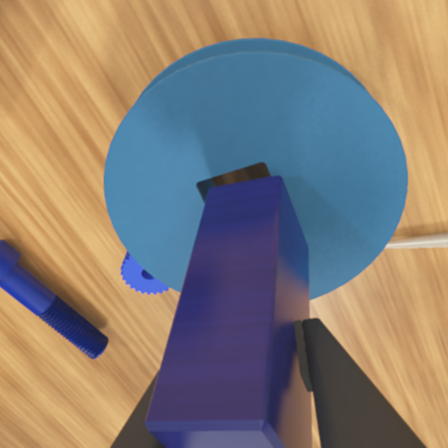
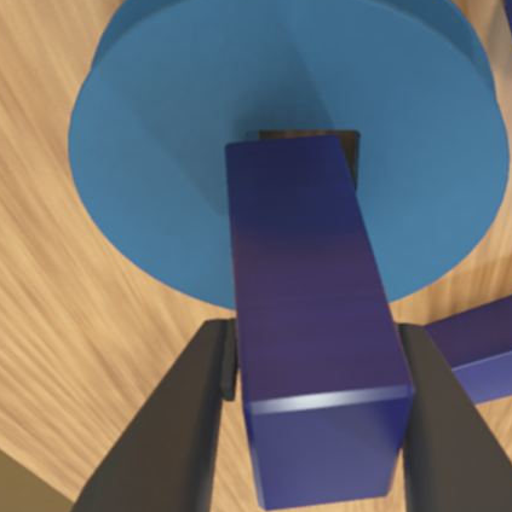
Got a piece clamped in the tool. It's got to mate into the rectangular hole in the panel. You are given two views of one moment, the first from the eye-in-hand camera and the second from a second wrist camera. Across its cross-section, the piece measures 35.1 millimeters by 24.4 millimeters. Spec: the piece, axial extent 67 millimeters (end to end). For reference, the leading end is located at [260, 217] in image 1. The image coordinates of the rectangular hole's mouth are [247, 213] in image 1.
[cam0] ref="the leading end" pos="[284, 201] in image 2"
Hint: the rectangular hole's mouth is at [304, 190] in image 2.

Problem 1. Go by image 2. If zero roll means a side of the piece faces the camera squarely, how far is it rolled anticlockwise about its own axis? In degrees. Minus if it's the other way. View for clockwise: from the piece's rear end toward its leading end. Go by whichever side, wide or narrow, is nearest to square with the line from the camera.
-6
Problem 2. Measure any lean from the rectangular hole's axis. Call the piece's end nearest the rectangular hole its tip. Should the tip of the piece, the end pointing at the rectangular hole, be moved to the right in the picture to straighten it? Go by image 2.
Yes
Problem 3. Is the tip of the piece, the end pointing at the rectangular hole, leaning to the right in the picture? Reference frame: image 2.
No
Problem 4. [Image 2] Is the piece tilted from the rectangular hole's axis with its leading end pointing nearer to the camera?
No
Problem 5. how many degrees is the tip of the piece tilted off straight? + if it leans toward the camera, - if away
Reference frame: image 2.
-8°
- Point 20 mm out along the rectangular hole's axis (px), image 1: [247, 254]
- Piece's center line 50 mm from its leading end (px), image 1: [243, 376]
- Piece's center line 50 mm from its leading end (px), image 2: [313, 376]
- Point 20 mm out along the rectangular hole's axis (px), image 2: [301, 256]
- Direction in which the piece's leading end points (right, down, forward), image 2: [-0.12, -0.74, 0.66]
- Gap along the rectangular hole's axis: 4 mm
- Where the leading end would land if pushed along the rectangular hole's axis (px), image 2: [285, 189]
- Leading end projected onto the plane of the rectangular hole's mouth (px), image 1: [260, 210]
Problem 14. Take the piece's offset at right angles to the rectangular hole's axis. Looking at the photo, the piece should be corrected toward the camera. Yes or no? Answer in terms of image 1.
No
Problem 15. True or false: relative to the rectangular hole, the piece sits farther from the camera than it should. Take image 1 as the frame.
False
